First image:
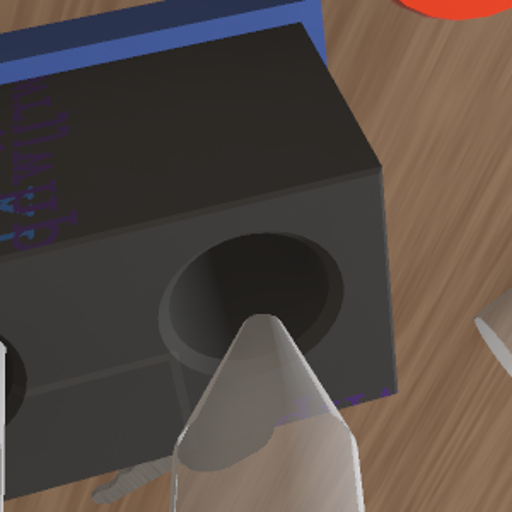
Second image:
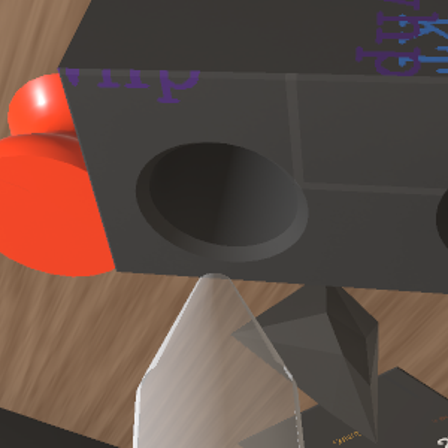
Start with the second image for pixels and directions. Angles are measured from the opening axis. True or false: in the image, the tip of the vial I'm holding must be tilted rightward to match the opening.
True
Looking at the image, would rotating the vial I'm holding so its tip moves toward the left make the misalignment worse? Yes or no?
Yes
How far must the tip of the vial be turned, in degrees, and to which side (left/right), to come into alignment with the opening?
10 degrees, right
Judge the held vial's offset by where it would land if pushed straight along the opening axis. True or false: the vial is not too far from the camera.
False
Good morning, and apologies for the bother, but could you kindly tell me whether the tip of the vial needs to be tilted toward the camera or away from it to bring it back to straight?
Toward
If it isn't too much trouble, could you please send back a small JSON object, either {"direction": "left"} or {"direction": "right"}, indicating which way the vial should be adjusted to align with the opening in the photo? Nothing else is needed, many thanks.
{"direction": "left"}
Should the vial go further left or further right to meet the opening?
left
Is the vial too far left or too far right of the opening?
right
